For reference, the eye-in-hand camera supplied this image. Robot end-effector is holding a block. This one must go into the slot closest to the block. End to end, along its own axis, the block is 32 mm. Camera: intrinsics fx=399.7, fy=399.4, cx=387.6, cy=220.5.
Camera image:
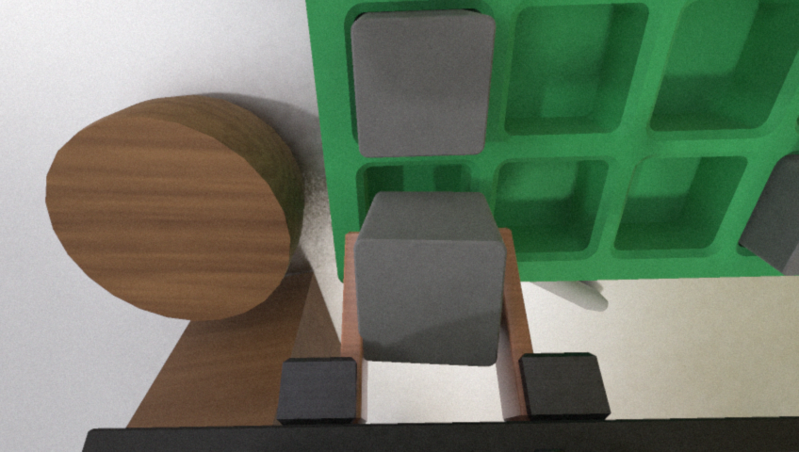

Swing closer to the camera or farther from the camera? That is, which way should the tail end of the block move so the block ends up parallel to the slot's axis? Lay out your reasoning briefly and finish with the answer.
If it were straight, the block would be seen about 33° from end-on
It's seen about 24° from end-on
Its tail end leans 33 - 24 = 9° closer to the camera, so its leading end points farther from the camera
Answer: Farther
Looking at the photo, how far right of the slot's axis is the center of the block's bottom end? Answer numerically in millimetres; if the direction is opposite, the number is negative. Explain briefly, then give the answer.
Leading end at [428, 241], slot at [417, 216]
Gap along the axis ≈ 9.5 mm
Pushed straight in, it lands at [425, 224]
Its miss has a component of 7.0 px right
Scale that way ≈ 3.38 px/mm
Offset = 7.0 / 3.38 = 2.1 mm
Answer: 2.1
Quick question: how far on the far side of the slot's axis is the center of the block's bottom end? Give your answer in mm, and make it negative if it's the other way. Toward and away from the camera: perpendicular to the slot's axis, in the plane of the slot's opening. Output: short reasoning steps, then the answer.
Leading end at [428, 241], slot at [417, 216]
Gap along the axis ≈ 9.5 mm
Pushed straight in, it lands at [425, 224]
Its miss has a component of 9.3 px farther from the camera
Scale that way ≈ 2.92 px/mm
Offset = 9.3 / 2.92 = 3.2 mm
Answer: 3.2
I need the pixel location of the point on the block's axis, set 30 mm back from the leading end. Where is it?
[428, 300]
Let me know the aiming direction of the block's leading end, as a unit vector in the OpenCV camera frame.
[0.10, -0.36, 0.93]
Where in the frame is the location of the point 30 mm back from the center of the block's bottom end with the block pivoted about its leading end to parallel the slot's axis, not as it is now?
[440, 318]
